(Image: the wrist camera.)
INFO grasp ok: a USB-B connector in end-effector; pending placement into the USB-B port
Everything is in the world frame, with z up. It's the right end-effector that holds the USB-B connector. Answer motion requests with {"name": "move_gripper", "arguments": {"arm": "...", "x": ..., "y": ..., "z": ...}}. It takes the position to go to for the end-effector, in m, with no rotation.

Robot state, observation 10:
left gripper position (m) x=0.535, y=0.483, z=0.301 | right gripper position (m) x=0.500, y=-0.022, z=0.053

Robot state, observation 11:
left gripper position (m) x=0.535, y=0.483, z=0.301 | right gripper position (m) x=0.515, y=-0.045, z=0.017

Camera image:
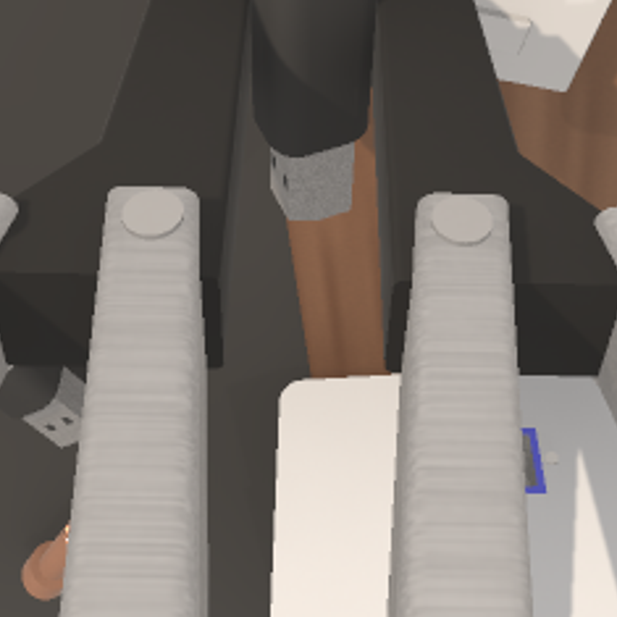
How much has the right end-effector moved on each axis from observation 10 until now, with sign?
x=0.015, y=-0.023, z=-0.036
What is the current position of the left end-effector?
x=0.535, y=0.483, z=0.301
